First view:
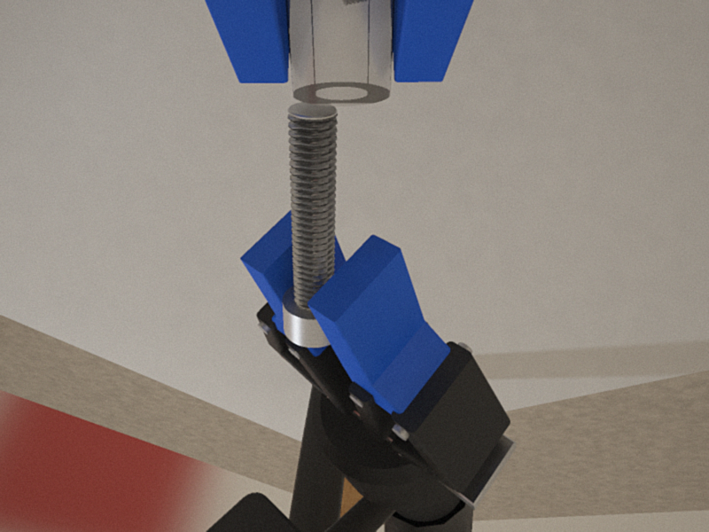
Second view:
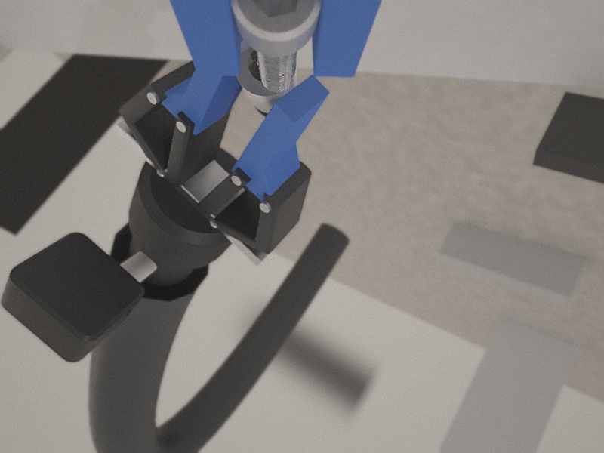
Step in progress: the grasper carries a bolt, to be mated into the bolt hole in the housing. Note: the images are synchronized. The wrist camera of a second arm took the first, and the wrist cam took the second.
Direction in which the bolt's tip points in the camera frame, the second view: [-0.06, -0.10, 0.99]
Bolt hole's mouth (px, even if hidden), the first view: (341, 93)
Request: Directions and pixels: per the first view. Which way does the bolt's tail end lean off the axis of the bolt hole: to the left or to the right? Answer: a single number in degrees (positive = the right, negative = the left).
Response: -2
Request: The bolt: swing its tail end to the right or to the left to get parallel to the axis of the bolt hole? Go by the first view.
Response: Right
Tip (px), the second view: (276, 76)
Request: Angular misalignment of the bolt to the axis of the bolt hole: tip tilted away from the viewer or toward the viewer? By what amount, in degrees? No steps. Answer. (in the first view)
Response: 3° toward
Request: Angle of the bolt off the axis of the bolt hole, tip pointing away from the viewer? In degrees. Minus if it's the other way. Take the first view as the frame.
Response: -3
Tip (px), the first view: (312, 108)
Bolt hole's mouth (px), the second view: (264, 64)
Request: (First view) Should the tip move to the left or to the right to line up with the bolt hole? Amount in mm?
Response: 5.7 mm right
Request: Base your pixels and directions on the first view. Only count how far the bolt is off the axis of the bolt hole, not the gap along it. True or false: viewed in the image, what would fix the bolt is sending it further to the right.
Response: True
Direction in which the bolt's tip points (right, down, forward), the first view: [0.04, -0.82, -0.57]
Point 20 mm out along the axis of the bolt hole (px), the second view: (257, 42)
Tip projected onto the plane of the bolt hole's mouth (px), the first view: (311, 93)
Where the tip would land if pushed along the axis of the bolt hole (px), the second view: (277, 78)
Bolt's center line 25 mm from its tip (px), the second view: (276, 50)
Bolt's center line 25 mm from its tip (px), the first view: (313, 221)
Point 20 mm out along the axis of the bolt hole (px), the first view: (342, 189)
